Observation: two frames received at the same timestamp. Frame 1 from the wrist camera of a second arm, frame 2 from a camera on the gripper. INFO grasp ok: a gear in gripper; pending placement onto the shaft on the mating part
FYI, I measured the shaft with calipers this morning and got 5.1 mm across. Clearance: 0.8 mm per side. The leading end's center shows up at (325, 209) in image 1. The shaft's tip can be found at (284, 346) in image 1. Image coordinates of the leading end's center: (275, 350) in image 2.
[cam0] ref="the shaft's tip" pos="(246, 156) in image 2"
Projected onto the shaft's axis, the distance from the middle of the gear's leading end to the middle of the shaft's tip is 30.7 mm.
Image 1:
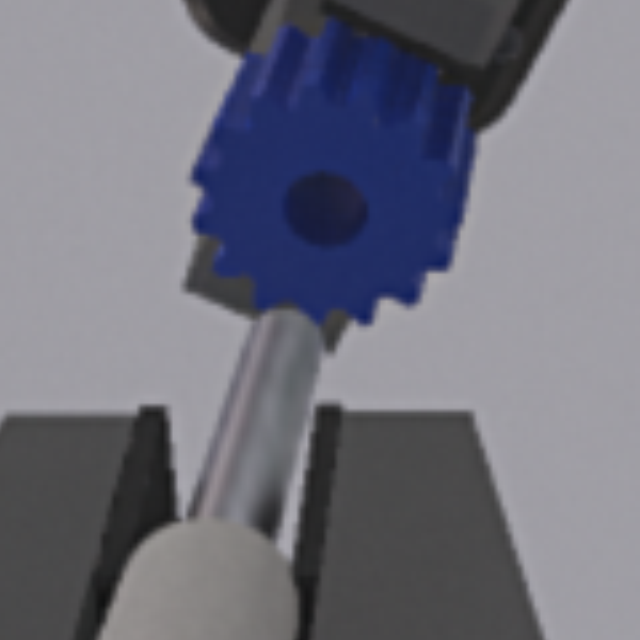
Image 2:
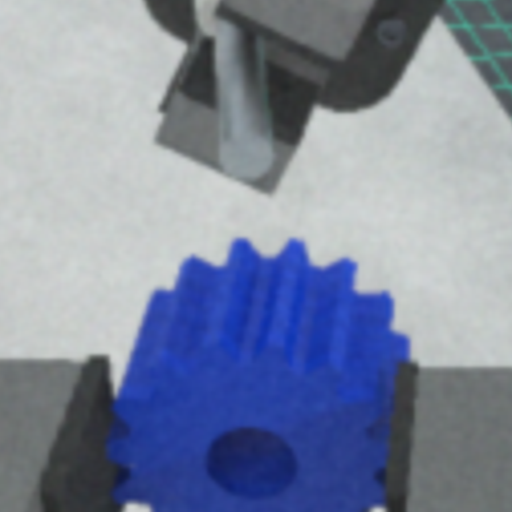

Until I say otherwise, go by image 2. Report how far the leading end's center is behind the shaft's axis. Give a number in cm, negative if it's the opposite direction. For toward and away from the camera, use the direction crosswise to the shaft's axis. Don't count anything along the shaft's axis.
+0.03

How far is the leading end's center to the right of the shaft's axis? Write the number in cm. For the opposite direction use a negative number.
+0.13

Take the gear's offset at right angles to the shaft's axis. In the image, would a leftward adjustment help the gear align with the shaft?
Yes
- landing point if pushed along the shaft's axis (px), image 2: (259, 158)
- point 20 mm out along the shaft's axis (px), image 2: (254, 273)
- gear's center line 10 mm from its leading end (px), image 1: (343, 152)
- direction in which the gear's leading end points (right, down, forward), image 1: [-0.06, 0.43, -0.90]
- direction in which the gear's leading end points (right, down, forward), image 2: [0.00, -0.48, 0.88]
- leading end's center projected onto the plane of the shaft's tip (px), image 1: (280, 364)
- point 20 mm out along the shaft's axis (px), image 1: (315, 241)

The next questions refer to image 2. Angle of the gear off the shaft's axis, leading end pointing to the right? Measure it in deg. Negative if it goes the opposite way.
+9.5

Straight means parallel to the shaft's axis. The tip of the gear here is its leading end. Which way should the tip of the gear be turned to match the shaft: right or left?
Left
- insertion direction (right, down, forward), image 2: [-0.16, -0.49, 0.86]
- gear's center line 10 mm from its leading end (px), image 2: (258, 429)
